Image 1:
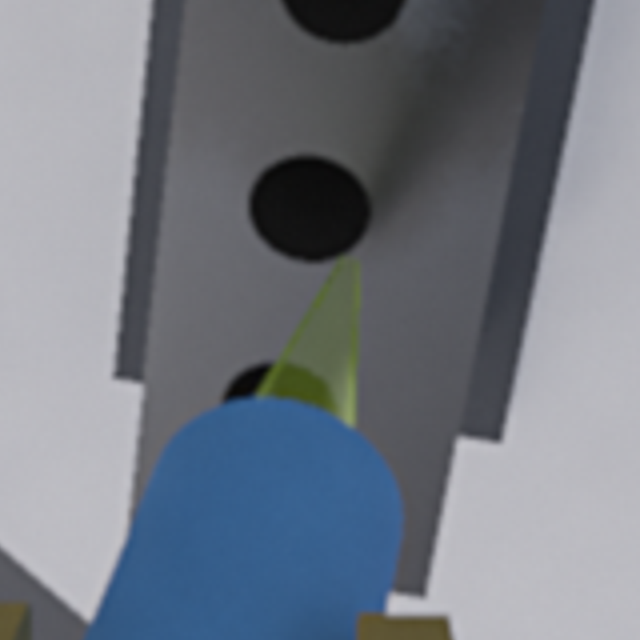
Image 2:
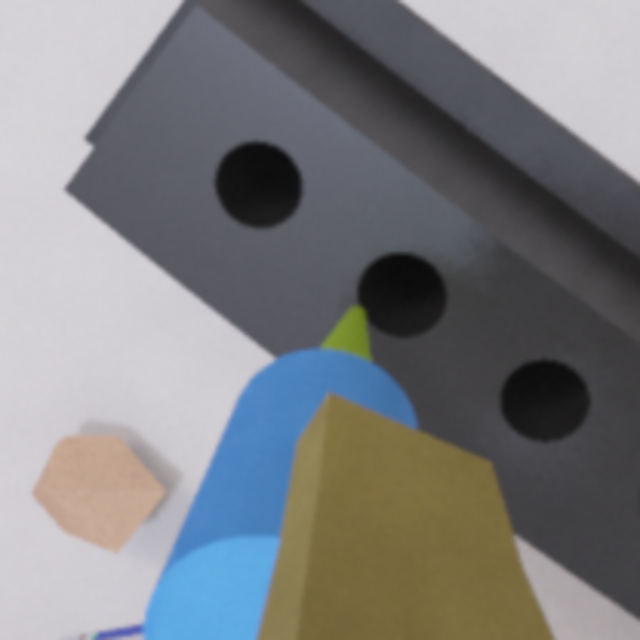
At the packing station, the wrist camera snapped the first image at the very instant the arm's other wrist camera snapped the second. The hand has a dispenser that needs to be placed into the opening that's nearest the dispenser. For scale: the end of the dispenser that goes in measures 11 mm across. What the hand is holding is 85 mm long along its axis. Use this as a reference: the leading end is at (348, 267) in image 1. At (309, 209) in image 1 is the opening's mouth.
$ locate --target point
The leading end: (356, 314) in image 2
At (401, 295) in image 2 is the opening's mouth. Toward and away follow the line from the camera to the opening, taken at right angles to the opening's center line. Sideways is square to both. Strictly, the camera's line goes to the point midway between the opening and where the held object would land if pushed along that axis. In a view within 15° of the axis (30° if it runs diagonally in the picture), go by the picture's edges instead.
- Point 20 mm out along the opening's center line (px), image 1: (284, 325)
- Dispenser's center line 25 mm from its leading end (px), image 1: (307, 403)
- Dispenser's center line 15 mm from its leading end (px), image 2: (345, 353)
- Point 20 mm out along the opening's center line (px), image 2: (377, 345)
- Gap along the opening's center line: 4 mm
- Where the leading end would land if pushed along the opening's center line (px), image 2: (361, 305)
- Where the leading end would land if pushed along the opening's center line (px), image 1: (352, 246)

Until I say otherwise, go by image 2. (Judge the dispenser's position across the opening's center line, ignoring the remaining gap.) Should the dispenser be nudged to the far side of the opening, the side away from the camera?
No

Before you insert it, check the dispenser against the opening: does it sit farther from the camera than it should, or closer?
Farther

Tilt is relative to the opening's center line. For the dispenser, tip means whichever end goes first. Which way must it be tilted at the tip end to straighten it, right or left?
right

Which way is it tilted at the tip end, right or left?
left

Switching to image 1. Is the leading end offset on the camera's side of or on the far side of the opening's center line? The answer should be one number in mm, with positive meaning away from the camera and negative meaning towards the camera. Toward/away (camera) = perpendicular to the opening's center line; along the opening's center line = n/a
3

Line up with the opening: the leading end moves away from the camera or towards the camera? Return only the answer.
Towards

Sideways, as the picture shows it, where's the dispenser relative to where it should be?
Too far right

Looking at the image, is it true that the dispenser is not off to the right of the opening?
No

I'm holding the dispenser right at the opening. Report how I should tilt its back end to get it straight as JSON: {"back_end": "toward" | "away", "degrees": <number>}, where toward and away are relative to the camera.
{"back_end": "away", "degrees": 4}

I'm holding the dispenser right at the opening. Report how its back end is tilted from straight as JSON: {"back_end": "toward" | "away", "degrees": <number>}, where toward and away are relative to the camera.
{"back_end": "toward", "degrees": 4}
